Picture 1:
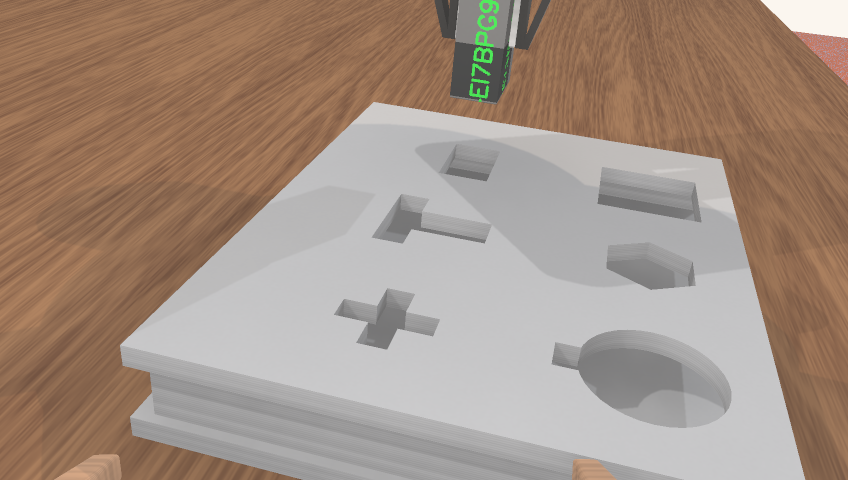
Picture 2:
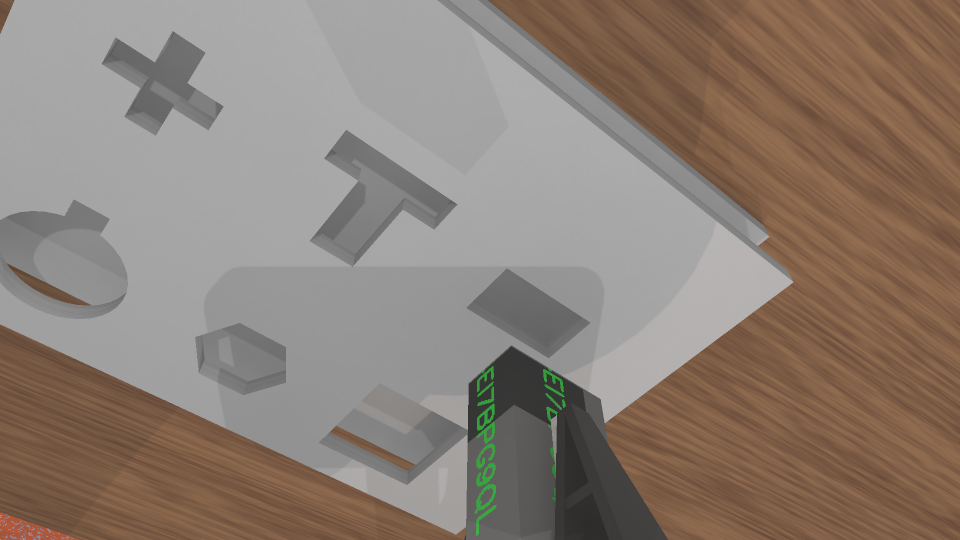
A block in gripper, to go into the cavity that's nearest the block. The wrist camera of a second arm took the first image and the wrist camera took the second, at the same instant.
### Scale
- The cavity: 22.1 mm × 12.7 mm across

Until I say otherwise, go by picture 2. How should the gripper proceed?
It's lined up and straight, so slide it straight in.
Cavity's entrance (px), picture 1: (470, 161)
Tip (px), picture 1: (480, 89)
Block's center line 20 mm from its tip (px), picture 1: (490, 10)
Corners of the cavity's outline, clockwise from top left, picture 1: (456, 143), (500, 151), (486, 181), (438, 172)
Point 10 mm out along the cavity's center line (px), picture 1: (475, 126)
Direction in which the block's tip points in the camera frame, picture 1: [-0.08, 0.87, 0.48]
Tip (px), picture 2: (535, 390)
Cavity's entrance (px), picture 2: (528, 315)
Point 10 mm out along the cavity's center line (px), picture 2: (531, 349)
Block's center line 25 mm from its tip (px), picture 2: (544, 509)
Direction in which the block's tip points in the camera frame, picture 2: [0.00, -0.61, 0.80]
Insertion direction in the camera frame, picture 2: [0.00, -0.61, 0.79]
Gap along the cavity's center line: 20.2 mm
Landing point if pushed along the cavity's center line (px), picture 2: (529, 317)
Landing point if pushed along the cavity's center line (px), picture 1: (472, 161)
